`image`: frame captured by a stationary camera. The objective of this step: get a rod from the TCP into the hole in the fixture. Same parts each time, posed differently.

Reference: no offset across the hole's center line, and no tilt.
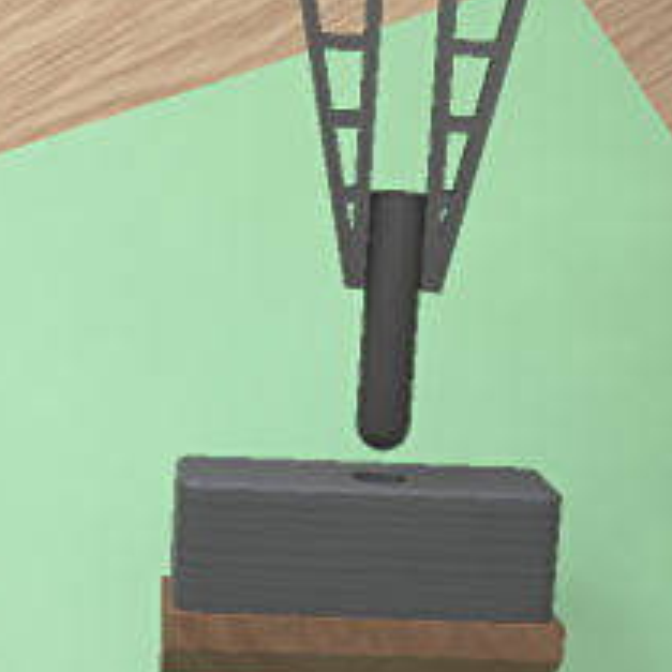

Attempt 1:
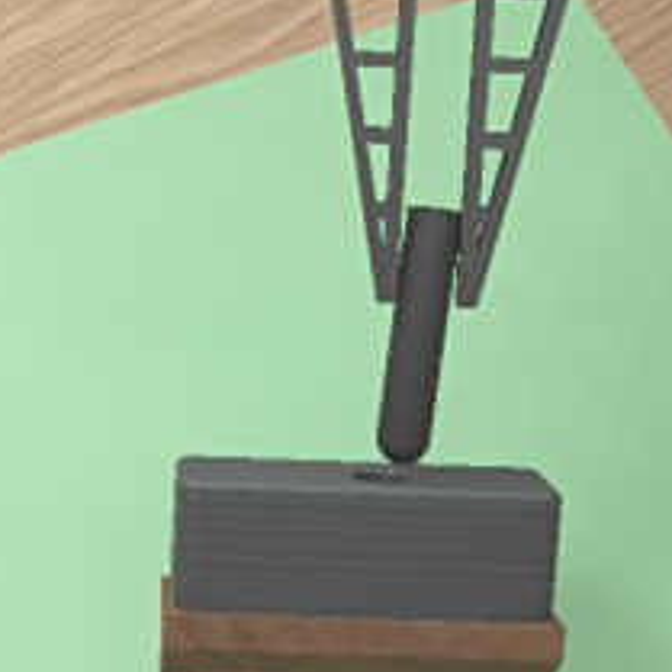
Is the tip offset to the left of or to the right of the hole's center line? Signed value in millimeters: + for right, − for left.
4.3
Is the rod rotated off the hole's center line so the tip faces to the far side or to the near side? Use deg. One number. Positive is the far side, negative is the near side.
-2
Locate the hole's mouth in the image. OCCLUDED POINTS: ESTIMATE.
[379, 476]
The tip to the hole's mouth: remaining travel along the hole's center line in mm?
2.8 mm
